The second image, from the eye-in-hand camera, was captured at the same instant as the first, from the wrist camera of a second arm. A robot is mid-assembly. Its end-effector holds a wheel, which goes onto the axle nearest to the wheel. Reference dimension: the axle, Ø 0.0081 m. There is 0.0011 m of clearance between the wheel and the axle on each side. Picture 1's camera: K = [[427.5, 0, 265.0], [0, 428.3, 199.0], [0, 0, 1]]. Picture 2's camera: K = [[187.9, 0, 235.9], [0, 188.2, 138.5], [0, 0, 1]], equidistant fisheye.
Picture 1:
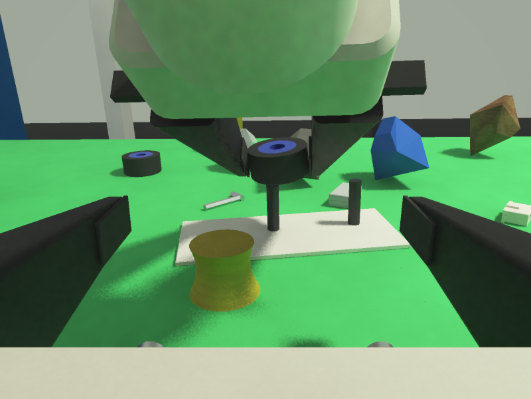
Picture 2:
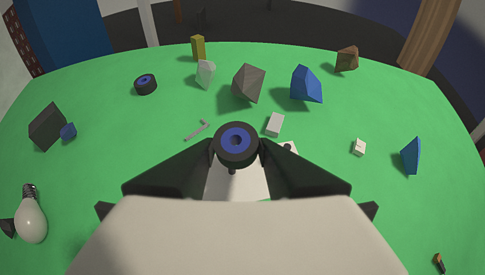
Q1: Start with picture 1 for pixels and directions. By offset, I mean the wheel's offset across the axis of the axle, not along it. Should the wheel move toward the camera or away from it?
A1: toward
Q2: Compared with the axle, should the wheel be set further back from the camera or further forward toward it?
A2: Further forward
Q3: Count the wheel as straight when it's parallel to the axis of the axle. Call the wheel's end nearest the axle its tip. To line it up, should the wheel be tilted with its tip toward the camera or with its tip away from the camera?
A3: Tilt it 5° with its tip toward the camera.
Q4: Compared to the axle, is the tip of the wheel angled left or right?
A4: Right.
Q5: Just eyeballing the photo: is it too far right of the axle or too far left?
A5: It's too far right.
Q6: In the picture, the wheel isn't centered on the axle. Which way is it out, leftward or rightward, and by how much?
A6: Rightward, 5 mm
